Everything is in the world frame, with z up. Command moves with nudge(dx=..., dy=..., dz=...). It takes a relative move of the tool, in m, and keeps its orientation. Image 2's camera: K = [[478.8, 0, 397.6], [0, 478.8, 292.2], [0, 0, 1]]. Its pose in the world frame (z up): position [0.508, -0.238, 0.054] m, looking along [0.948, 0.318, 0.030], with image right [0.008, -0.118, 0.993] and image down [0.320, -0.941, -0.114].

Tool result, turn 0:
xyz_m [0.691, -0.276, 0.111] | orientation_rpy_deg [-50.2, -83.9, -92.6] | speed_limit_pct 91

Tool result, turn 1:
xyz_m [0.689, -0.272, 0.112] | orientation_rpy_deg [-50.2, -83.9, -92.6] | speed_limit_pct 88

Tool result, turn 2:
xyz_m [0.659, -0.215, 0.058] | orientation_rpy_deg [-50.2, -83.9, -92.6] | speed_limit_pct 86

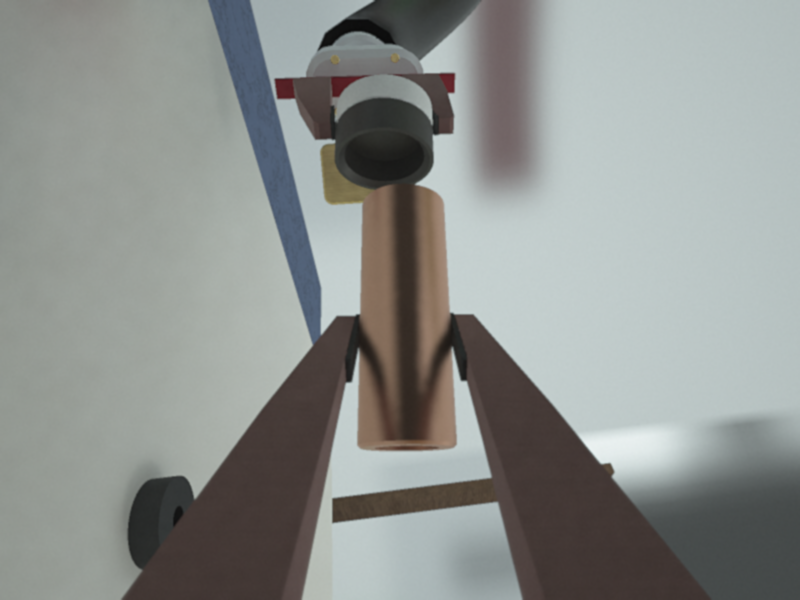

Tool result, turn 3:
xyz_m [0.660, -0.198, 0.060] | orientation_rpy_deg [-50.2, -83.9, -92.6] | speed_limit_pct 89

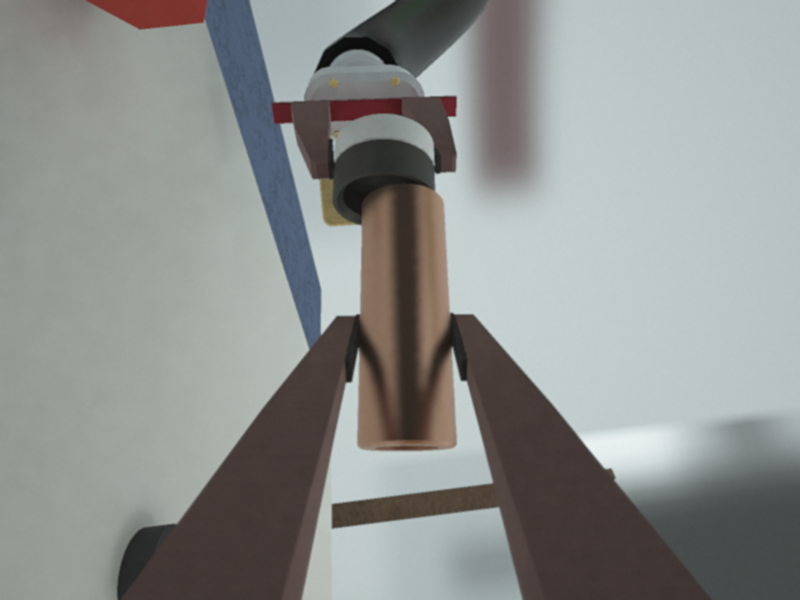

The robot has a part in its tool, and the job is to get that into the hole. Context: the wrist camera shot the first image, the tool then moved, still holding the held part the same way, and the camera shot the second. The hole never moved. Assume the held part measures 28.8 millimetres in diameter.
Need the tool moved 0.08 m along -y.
nudge(dx=0.000, dy=-0.080, dz=0.000)

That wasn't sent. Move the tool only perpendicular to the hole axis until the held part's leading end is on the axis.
nudge(dx=-0.001, dy=0.001, dz=-0.007)
